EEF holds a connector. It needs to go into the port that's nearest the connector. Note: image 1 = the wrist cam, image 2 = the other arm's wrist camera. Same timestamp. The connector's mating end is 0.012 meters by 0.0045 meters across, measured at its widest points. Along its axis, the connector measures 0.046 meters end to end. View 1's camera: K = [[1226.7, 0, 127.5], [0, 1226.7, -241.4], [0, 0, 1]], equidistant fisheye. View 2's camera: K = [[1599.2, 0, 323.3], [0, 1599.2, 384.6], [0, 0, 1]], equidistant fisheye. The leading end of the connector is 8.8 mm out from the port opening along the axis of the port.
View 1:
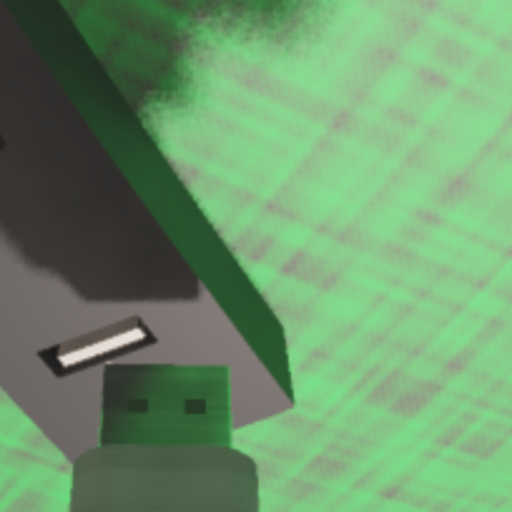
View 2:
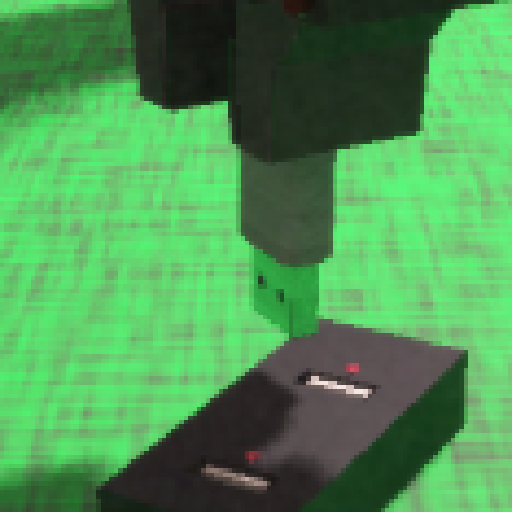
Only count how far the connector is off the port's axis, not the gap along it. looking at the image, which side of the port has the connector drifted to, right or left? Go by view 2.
left
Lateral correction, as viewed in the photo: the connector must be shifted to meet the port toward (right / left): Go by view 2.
Right
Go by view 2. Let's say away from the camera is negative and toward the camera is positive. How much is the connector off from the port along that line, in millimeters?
-3.5 mm
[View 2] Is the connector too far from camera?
Yes
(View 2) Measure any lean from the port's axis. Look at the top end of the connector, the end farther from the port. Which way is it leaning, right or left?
Right
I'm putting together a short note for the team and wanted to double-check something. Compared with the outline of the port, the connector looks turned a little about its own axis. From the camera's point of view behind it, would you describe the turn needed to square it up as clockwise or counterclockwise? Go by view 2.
Counterclockwise
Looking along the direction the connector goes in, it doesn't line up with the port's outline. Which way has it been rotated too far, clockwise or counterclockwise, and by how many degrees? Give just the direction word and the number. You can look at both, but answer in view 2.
clockwise 29
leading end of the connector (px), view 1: (166, 377)
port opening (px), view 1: (96, 347)
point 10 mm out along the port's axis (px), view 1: (94, 417)
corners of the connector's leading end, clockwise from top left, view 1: (104, 361), (229, 363), (227, 392), (104, 391)
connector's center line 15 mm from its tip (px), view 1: (164, 498)
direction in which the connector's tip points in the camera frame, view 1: [0.03, -0.33, 0.94]
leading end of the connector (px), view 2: (283, 320)
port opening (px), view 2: (336, 384)
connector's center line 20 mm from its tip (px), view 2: (286, 193)
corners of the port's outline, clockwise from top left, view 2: (292, 382), (307, 369), (381, 386), (366, 400)
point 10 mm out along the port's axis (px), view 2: (336, 322)
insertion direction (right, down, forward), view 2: [0.01, 0.89, 0.46]
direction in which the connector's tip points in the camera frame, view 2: [-0.03, 0.88, 0.47]
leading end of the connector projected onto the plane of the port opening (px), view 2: (284, 374)
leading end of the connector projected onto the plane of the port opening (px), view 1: (164, 316)
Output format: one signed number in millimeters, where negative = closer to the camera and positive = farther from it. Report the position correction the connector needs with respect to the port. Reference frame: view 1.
4.7
